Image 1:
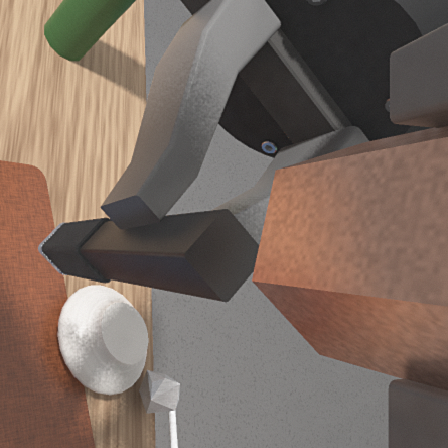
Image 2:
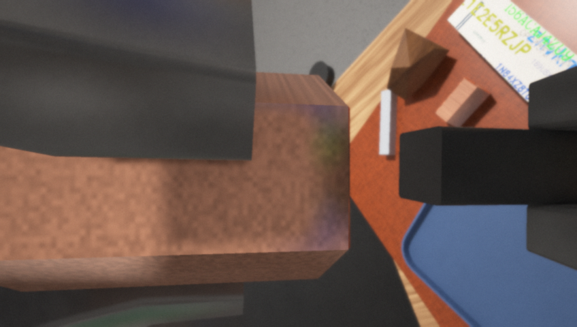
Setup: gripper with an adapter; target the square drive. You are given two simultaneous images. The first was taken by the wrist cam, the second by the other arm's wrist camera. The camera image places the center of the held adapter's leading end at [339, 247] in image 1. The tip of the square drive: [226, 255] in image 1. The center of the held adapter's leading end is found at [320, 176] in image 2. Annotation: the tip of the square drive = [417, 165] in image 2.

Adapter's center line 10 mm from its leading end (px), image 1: [415, 249]
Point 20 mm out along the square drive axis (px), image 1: [323, 259]
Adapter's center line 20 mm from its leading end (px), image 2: [185, 175]
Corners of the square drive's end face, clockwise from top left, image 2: [399, 133], [442, 125], [441, 206], [398, 197]
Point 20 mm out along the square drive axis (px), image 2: [307, 164]
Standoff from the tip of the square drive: 18.9 mm
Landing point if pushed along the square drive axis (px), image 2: [432, 176]
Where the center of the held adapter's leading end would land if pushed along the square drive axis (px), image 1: [245, 246]
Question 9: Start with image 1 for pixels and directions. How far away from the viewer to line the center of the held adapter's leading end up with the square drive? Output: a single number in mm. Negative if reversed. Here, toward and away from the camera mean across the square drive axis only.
-4.1
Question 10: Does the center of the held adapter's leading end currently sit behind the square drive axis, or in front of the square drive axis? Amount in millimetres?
4.1 mm behind
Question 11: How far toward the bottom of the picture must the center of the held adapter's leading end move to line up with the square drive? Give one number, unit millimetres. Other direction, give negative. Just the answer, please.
+1.7
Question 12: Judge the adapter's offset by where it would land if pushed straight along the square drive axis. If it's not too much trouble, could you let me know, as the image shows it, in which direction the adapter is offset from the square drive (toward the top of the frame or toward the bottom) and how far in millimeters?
Toward the top of the frame, 1.7 mm
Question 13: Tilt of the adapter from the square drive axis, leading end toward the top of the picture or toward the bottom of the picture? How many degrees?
1° up
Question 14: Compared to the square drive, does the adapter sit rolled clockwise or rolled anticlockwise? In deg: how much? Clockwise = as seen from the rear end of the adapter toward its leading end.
28° clockwise
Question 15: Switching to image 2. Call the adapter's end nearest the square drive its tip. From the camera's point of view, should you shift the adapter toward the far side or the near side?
The far side
